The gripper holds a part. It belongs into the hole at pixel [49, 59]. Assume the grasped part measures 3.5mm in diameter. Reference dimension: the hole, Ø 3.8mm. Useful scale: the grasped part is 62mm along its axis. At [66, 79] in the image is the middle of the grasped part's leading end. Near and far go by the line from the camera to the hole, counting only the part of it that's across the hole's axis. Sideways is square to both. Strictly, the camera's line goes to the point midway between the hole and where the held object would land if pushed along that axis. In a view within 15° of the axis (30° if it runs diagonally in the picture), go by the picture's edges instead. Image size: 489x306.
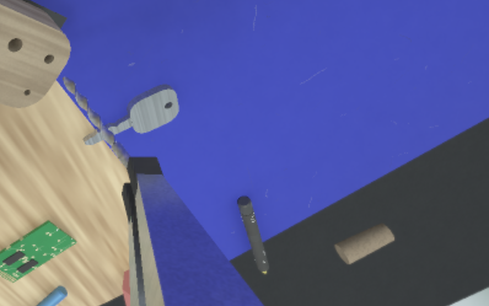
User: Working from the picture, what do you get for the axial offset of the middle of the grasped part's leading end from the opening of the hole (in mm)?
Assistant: 2 mm

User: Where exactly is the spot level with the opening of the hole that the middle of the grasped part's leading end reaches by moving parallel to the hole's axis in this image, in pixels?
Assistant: [63, 75]

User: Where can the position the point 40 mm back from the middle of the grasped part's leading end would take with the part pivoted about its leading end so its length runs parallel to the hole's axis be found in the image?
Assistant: [116, 148]

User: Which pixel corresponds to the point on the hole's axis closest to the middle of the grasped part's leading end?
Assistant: [51, 62]

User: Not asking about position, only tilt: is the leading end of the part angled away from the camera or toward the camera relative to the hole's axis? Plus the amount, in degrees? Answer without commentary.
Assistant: toward, 10°

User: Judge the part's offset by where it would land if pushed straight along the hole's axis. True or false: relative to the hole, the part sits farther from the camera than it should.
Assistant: True

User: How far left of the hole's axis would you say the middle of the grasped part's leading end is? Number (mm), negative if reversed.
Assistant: -1

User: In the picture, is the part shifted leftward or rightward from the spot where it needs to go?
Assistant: It's shifted rightward.
